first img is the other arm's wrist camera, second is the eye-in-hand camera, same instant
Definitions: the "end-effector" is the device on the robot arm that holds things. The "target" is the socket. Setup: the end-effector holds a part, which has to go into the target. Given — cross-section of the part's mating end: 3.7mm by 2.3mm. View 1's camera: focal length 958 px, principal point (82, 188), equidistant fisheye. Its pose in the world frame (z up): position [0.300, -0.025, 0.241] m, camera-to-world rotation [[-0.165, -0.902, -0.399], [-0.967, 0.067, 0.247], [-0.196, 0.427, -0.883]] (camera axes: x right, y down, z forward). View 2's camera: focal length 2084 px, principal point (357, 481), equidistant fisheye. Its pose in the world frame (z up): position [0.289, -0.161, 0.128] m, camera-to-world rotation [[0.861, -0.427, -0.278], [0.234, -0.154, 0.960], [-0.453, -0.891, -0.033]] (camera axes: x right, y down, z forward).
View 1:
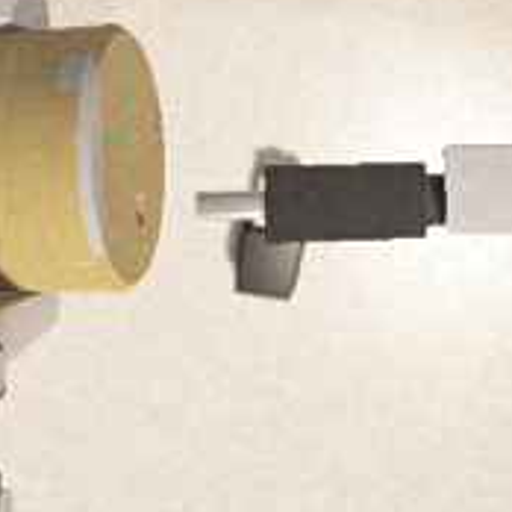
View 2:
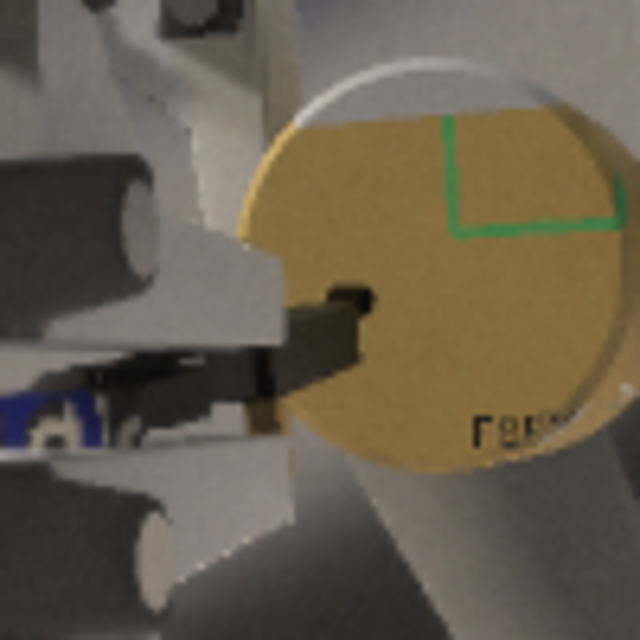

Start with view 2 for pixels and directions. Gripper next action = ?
Swing the part's back end 6.4° up in the image, pivoting on its tip. Move the part 1.9 mm up in the image. Then slide it straight in.
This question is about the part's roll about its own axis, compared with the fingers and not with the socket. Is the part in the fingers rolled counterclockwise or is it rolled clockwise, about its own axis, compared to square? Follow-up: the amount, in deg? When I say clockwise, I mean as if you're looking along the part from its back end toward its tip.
Hard to tell from this view: probably between 26.0° clockwise and 7.0° counterclockwise. A closer look or another angle would help.
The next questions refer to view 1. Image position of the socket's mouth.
(140, 209)
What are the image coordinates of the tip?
(196, 206)
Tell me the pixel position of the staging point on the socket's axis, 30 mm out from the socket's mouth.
(384, 205)
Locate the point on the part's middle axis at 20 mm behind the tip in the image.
(357, 201)
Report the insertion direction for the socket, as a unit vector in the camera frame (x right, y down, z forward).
[-0.94, 0.02, 0.34]
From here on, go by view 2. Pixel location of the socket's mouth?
(350, 301)
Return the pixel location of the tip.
(329, 324)
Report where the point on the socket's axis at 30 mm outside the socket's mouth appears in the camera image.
(218, 289)
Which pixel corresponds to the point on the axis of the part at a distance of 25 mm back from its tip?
(219, 362)
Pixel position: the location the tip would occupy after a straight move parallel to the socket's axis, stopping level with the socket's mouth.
(354, 326)
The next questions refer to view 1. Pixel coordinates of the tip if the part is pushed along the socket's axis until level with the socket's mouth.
(144, 206)
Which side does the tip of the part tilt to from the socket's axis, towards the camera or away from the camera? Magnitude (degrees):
6.5° towards
